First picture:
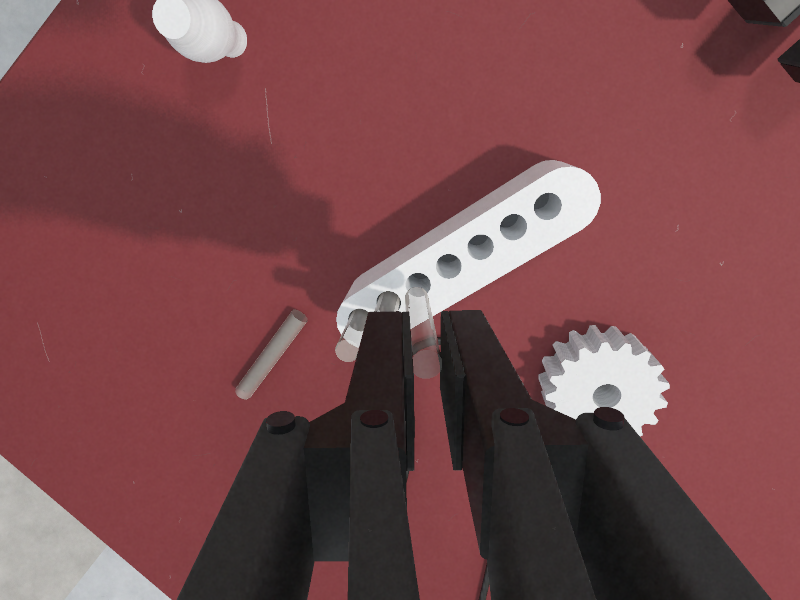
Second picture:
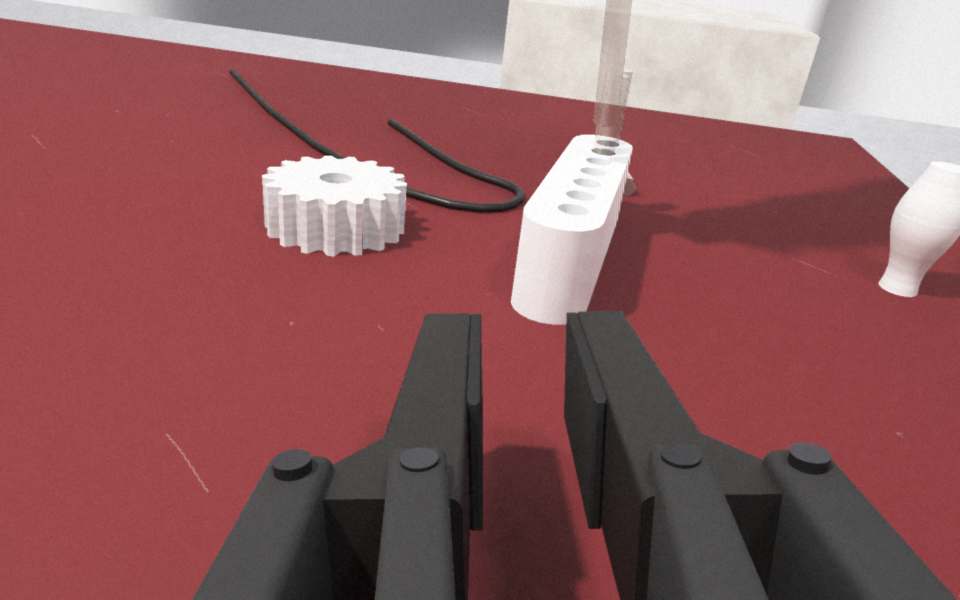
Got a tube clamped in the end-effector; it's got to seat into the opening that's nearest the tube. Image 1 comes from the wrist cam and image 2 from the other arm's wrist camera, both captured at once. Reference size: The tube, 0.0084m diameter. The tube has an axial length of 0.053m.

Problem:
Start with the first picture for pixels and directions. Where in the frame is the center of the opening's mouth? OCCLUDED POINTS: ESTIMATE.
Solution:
(418, 284)
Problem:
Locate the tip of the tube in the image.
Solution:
(416, 297)
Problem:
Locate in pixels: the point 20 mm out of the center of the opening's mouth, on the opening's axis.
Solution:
(415, 302)
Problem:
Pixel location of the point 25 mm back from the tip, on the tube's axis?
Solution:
(420, 323)
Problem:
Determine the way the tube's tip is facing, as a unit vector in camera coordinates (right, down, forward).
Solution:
[-0.01, -0.34, 0.94]
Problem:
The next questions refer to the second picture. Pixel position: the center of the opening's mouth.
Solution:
(598, 161)
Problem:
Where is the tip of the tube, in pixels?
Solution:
(605, 123)
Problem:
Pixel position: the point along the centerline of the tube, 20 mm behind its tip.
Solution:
(611, 67)
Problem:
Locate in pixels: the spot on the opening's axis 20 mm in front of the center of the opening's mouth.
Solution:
(608, 107)
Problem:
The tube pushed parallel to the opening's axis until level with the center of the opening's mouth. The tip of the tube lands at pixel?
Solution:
(598, 161)
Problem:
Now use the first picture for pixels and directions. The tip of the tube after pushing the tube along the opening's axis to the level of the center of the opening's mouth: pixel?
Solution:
(418, 285)
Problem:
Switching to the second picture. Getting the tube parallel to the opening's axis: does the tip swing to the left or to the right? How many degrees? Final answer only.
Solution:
left, 4.0 degrees
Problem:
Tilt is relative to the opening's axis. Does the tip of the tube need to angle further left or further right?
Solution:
Further left
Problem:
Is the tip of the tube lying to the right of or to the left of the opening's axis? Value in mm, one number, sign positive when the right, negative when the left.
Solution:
0
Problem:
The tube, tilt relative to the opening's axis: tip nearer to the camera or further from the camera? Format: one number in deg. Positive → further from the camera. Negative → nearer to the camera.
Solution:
4.3
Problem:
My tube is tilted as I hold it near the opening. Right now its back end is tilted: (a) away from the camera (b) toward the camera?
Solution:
b
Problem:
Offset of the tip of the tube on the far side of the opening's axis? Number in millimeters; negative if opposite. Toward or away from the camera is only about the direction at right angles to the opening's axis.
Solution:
0
